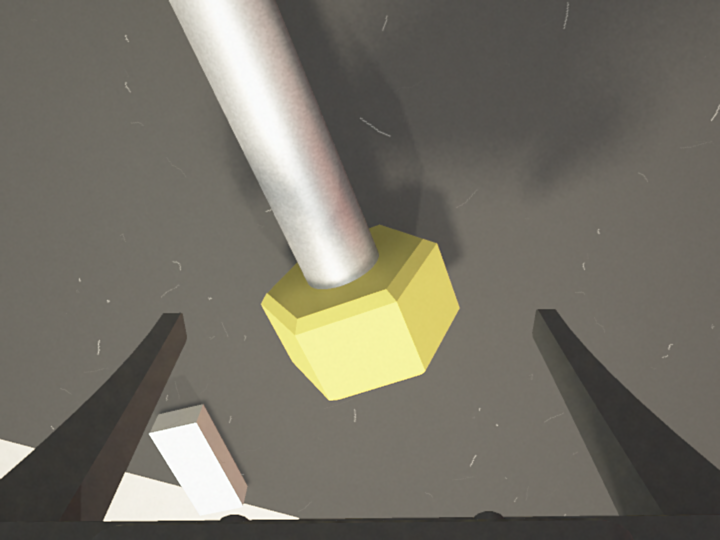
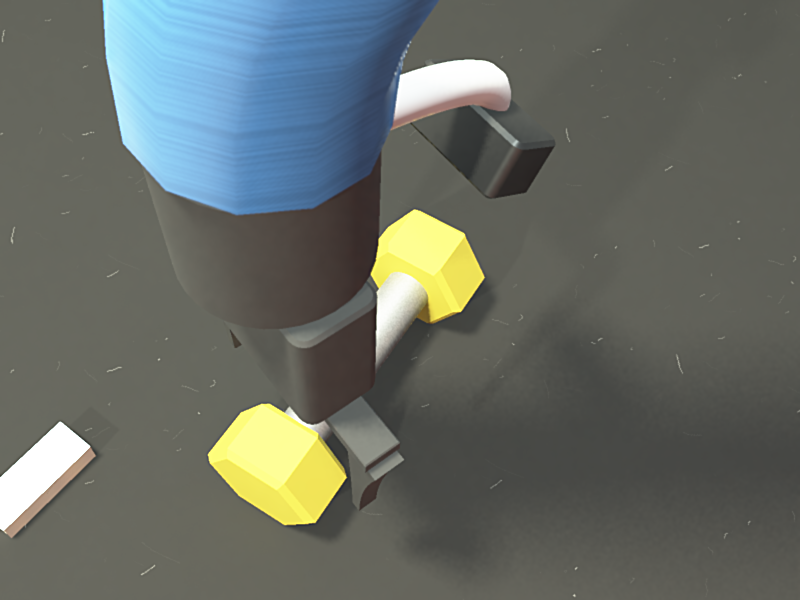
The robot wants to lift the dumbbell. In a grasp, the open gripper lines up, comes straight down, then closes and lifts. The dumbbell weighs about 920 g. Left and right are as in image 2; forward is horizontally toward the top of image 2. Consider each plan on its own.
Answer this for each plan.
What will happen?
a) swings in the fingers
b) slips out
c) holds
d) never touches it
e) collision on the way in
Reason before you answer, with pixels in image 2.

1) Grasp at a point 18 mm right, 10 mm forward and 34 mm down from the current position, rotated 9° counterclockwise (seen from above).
Open fingertips: (277, 370) and (413, 493)
Their height above the table: 24 mm
Way in: clear.
The fingers overlap it by 13 mm from their tips.
Width at the pads: 28 mm
Once gripped, the pads press on it about 20° from head-on.
Weight: about 920 g
Center of mass: (355, 360), 31 mm horizontally from the middle of where it's gripped
That's more twist than the pads can resist.
Answer: a

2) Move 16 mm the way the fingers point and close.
Open fingertips: (246, 361) and (361, 510)
Their height above the table: 43 mm
Way in: clear.
The fingers overlap it by 9 mm from their tips.
They meet a corner or a slope.
That's too steep for friction to hold.
Answer: b
